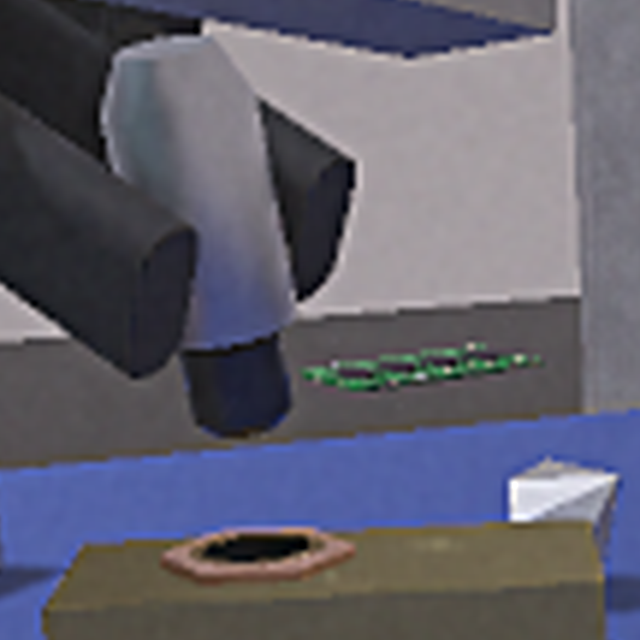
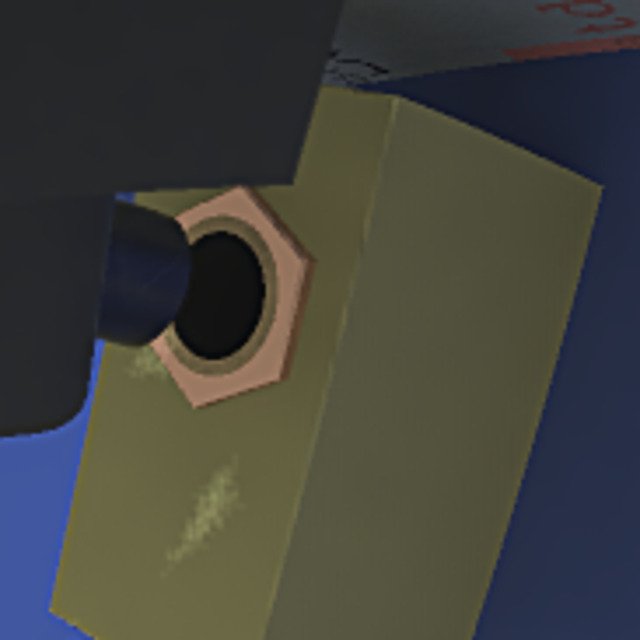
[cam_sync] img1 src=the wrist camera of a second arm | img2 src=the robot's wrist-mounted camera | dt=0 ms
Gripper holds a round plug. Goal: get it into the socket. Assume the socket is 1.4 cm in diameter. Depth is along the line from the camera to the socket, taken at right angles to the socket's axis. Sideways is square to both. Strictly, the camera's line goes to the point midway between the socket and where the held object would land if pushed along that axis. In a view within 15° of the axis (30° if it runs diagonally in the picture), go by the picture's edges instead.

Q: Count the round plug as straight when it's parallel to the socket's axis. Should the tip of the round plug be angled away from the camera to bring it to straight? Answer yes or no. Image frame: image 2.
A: yes

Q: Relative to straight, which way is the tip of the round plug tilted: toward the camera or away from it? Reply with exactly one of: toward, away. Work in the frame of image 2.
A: toward
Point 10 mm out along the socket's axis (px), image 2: (146, 284)
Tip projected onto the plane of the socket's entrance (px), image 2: (267, 303)
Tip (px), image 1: (246, 425)

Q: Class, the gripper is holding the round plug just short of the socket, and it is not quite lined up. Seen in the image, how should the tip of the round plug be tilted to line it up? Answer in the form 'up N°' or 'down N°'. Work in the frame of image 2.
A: up 7°

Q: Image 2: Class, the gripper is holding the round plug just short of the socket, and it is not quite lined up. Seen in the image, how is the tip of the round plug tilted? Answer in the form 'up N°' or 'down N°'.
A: down 7°
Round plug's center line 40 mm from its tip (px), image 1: (182, 125)
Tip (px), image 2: (162, 285)
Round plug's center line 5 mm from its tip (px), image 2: (119, 272)
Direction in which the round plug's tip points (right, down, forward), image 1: [0.12, 0.91, 0.40]
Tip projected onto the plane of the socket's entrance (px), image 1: (255, 535)
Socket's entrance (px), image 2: (215, 295)

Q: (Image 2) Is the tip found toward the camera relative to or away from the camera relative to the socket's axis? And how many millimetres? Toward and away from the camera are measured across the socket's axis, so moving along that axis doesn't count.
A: Toward, 7.4 mm
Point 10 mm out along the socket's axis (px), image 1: (251, 473)
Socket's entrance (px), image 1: (257, 548)
